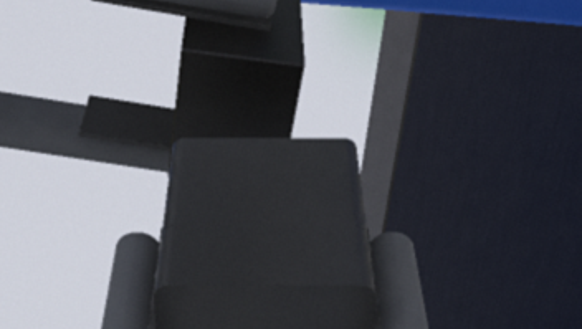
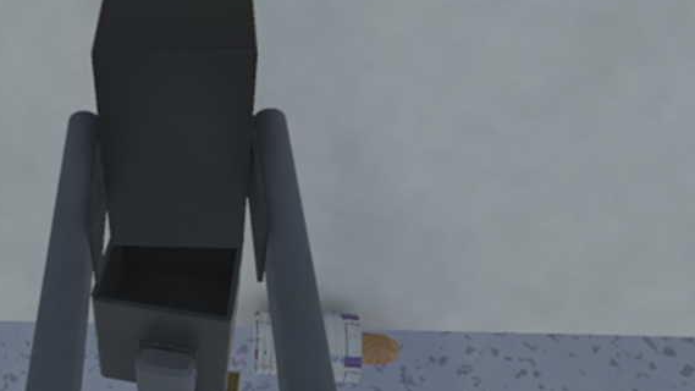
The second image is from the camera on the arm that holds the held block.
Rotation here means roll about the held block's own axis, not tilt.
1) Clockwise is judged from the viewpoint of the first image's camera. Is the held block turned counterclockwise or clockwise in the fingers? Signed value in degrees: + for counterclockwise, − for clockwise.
+2.3
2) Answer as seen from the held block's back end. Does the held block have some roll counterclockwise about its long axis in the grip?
No
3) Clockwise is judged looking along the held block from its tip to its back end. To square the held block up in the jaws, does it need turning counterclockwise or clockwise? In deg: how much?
Clockwise, 2.3 deg
